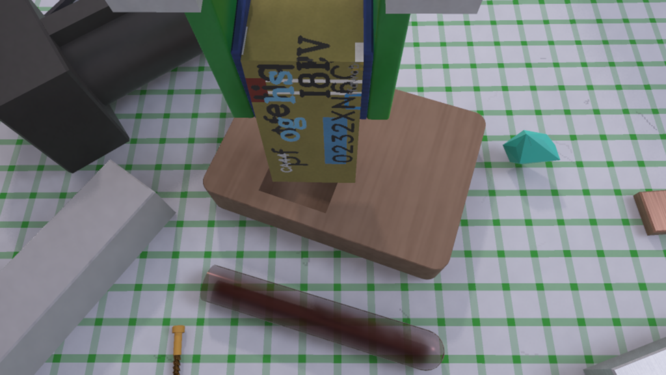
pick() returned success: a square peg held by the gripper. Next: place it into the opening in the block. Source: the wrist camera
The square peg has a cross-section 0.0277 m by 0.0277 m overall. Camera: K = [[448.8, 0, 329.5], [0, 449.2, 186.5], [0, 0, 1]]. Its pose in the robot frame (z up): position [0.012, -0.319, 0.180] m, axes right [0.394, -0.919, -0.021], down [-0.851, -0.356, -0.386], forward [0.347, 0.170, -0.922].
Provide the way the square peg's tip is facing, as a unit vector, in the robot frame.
[-0.09, -0.03, -1.00]

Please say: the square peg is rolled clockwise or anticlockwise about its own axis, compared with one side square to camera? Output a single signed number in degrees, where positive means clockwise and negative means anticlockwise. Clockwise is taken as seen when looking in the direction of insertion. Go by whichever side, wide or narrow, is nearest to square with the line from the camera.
6

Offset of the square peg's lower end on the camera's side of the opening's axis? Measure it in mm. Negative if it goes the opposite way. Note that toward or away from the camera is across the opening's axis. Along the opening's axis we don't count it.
2.2

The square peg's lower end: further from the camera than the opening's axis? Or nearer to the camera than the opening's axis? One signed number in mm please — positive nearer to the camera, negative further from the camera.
2.2

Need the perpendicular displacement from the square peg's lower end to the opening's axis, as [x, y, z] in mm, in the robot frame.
[-0.8, 5.5, 0.0]

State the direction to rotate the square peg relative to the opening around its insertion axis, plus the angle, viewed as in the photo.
clockwise, 18°

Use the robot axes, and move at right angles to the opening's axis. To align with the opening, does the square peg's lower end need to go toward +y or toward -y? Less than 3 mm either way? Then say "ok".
+y

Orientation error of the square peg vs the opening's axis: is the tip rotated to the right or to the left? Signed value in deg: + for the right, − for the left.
-1

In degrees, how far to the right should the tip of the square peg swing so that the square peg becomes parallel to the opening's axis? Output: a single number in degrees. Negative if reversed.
1

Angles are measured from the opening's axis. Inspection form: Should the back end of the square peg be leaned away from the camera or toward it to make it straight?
The back end should be leaned 5° toward the camera.

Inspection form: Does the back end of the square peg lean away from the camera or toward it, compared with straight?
The back end leans 5° away from the camera.

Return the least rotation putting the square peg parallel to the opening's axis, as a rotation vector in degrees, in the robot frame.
[2, -5, 0]

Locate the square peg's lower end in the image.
(315, 147)

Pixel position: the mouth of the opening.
(304, 170)

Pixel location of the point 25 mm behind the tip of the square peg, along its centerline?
(312, 101)

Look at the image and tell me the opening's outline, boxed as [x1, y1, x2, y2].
[258, 131, 350, 213]

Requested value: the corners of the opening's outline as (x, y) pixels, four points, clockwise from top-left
(285, 131), (350, 151), (325, 213), (258, 190)

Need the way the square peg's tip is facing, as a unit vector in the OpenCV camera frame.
[0.02, 0.47, 0.88]

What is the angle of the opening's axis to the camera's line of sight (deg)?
25°

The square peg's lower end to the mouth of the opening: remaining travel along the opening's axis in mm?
22.1 mm

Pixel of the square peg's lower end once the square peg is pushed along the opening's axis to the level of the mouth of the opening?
(318, 173)
